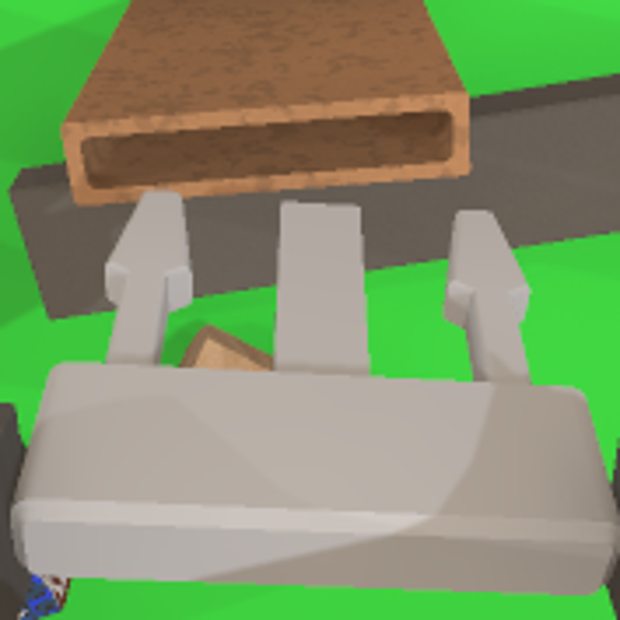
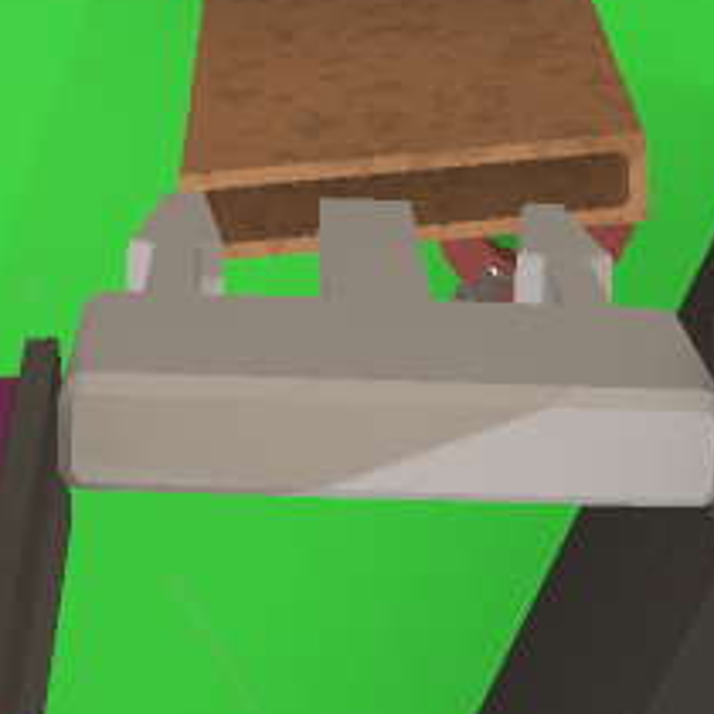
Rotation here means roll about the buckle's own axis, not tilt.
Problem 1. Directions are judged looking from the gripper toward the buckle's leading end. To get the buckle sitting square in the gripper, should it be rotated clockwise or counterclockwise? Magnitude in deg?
4° counterclockwise
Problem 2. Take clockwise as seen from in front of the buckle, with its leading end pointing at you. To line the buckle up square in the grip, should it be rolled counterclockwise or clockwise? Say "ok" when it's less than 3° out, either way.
Clockwise
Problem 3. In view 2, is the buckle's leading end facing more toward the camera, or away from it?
Away
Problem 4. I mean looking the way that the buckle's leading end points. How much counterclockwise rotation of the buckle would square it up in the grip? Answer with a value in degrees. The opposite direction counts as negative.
4
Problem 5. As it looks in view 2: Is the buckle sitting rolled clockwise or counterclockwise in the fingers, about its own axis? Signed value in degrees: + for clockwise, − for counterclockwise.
4
